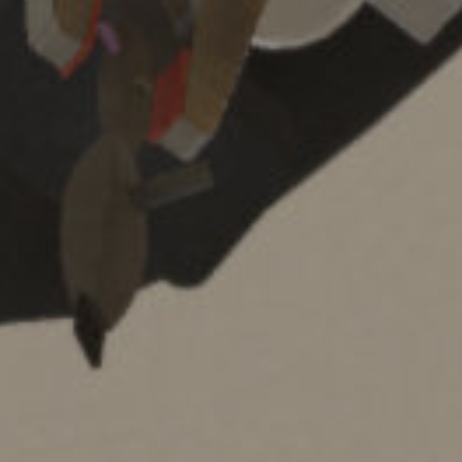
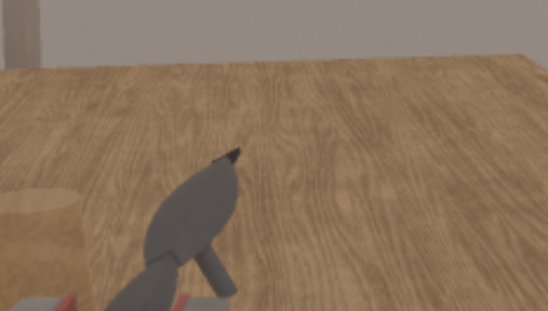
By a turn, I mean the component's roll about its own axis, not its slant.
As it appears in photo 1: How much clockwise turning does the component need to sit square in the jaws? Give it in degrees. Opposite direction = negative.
-28.2
